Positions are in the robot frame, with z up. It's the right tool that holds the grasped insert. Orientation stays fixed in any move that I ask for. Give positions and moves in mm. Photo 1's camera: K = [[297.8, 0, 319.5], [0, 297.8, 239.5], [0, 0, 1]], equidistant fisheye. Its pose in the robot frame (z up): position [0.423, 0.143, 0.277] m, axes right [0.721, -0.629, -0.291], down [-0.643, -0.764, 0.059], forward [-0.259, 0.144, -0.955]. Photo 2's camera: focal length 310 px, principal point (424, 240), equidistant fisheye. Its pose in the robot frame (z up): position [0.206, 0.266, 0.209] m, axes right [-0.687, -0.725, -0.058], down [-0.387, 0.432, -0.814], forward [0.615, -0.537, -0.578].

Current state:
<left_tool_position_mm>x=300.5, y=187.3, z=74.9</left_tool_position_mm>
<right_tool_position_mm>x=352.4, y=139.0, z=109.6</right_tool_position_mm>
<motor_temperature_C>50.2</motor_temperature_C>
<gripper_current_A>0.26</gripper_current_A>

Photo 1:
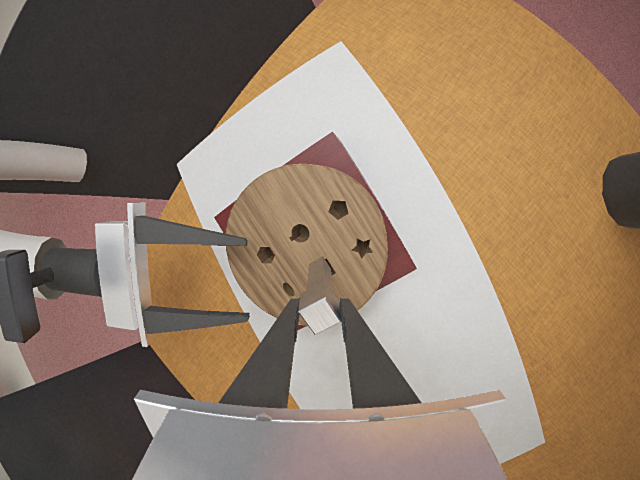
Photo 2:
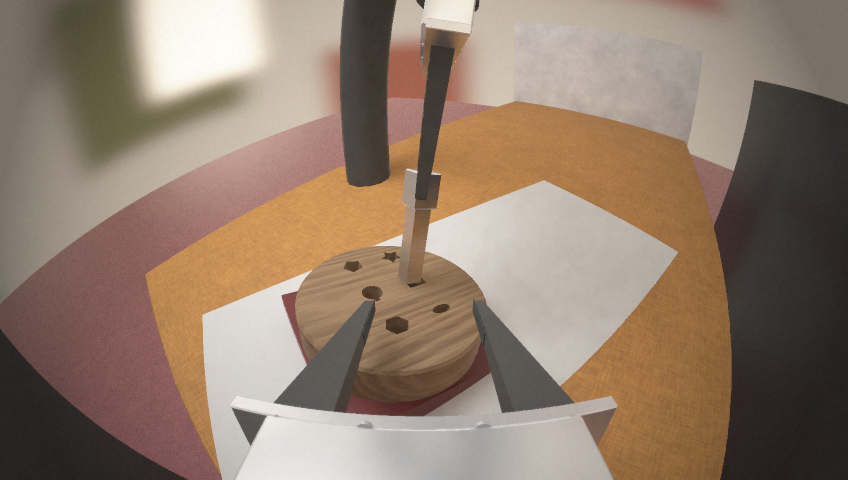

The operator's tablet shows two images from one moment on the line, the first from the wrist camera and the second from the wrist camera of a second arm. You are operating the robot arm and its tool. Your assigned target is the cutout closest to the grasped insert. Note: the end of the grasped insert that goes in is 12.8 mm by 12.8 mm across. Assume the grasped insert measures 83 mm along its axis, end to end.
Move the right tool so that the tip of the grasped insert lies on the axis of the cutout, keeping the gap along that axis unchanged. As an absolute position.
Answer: x=352.0, y=134.5, z=108.7
